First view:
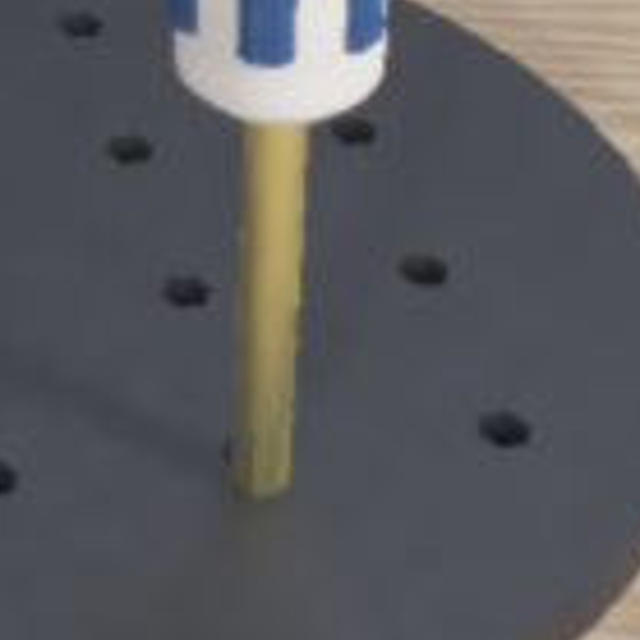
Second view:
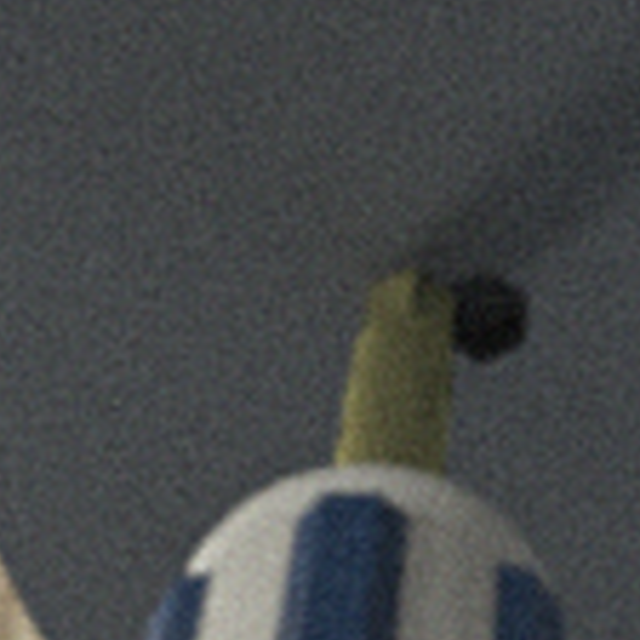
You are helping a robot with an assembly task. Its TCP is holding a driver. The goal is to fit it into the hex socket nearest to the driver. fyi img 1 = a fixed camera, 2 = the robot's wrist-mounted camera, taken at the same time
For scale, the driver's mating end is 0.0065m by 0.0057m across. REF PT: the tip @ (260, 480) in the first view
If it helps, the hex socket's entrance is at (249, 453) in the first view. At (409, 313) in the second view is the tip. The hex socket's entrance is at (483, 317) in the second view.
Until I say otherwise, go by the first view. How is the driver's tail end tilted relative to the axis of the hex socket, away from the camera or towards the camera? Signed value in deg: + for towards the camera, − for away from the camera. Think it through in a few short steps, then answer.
If it were straight, the driver would be seen about 48° from end-on
It's seen about 47° from end-on
Its tail end leans 48 - 47 = 1° towards the camera, so its tip points away from the camera
Answer: 1
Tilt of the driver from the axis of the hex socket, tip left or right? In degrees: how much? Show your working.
Tip at (260, 480)
50 mm back along its center line: (275, 131)
If it were straight, that would be at (301, 130)
The difference has a component of 25.8 px left
At about 9.61 px/mm, that's 25.8 / 9.61 = 2.7 mm
Its tail end leans asin(2.7 / 50) = 3° that way, so its tip points right
Answer: right, 3°
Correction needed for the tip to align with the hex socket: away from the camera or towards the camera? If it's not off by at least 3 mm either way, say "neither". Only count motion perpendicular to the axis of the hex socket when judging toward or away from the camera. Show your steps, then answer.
The first view: tip at (260, 480), hex socket at (249, 453)
The second view: tip at (409, 313), hex socket at (483, 317)
Let g be the gap along the axis, d the offset away from the first view's camera, and s the offset to the right in the first view
s ≈ 1.6 mm
In the first view it looks -2.9 mm out along the axis: 0.75 g + 0.67 d = -2.9
In the second view it looks -4.9 mm across the axis (right is positive): 0.95 d - 0.32 s = -4.9
Solving: g = 0.3 mm, d = -4.6 mm
Answer: away
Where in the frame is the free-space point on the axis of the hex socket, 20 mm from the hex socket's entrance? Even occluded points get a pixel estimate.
(264, 320)
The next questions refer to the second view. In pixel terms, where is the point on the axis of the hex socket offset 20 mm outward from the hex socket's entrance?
(473, 432)
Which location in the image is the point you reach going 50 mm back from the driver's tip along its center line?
(375, 587)
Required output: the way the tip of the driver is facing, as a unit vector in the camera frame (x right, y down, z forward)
[0.04, -0.39, 0.92]
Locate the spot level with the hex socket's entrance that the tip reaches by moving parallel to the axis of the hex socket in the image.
(409, 311)
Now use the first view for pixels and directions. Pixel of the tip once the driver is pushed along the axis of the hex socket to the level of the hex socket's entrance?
(260, 482)
